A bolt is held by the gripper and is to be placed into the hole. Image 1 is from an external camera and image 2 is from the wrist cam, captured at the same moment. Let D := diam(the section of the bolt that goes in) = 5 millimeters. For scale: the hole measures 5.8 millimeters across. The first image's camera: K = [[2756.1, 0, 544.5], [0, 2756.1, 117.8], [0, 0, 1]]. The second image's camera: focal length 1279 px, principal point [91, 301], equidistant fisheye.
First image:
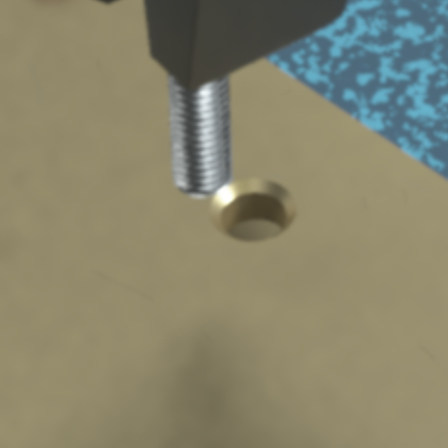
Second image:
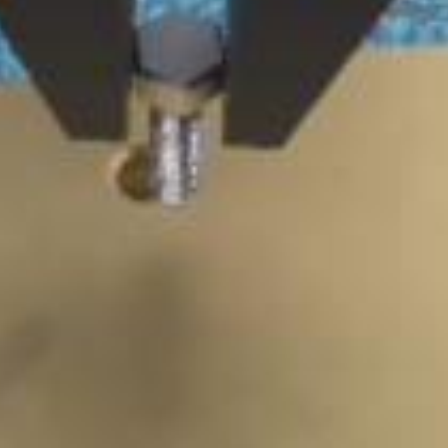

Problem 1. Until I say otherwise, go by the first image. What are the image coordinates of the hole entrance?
[253, 210]

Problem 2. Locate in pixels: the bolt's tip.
[202, 179]

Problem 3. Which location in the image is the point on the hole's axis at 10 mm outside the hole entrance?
[247, 129]

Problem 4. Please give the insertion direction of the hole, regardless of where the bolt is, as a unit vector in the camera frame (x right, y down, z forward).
[-0.03, 0.70, 0.71]

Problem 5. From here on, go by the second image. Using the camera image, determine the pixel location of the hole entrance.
[141, 174]

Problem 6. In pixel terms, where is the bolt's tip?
[173, 187]

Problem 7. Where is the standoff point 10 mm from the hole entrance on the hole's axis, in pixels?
[142, 131]

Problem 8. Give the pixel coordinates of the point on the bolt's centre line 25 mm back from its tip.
[179, 45]

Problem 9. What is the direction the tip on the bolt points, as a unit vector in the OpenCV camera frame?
[0.04, 0.40, 0.92]

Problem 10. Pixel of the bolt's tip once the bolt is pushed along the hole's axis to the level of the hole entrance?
[169, 232]

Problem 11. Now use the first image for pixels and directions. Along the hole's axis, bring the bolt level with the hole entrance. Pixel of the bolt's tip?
[210, 270]

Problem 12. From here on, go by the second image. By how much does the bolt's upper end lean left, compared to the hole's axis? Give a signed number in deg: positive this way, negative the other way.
1

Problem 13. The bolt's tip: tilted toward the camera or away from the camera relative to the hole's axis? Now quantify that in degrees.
Toward, 3°

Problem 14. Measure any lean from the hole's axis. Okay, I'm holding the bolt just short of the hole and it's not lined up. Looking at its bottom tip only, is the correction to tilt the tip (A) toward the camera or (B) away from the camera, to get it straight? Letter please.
B

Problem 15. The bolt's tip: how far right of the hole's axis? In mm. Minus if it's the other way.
3.5

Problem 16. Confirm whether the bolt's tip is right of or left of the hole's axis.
Right

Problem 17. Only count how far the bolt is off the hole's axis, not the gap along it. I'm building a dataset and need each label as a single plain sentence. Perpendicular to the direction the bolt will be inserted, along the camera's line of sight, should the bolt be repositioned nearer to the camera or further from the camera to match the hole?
It should be repositioned further from the camera.

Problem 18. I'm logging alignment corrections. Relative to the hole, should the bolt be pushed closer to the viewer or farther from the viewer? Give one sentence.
It should be pushed farther from the viewer.
